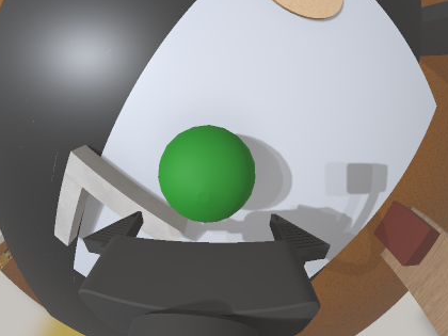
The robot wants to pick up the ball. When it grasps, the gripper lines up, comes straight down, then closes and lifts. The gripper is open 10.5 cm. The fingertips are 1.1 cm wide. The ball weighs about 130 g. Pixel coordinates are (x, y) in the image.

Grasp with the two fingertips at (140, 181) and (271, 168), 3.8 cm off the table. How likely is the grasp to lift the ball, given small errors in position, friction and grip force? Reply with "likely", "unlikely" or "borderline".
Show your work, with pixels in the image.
Way in: clear.
The fingers overlap it by 3.5 cm from their tips.
Width at the pads: 7.3 cm
Once gripped, the pads press on it about 5° from head-on.
Weight: about 130 g
Center of mass: (206, 173), 0.2 cm horizontally from the middle of where it's gripped
The pads can hold that.
Answer: likely
